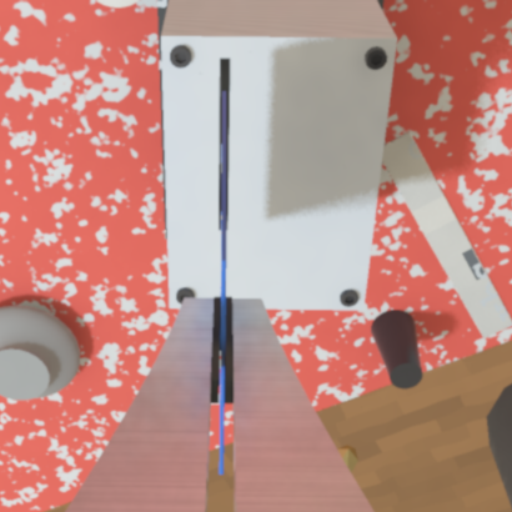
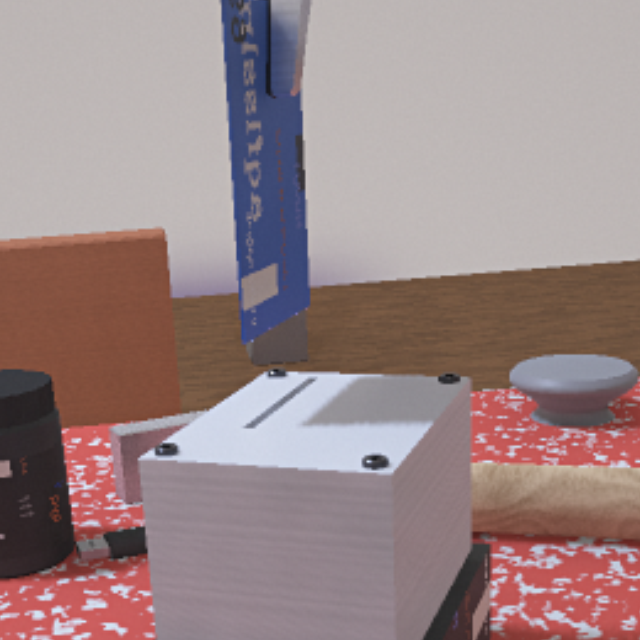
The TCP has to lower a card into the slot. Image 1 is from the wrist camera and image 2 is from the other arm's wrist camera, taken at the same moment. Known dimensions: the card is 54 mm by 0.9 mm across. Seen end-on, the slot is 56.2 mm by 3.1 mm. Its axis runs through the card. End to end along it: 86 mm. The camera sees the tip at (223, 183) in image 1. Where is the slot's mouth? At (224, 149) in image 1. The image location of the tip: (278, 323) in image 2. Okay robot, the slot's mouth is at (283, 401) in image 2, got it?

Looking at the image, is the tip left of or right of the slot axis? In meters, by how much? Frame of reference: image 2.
left, 0.0001 m
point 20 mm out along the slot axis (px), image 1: (223, 178)
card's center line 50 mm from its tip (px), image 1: (222, 279)
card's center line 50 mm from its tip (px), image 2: (269, 142)
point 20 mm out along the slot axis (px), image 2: (279, 333)
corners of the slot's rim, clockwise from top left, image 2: (242, 427), (309, 377), (318, 377), (253, 428)
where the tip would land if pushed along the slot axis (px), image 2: (282, 401)
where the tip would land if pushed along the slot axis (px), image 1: (223, 149)
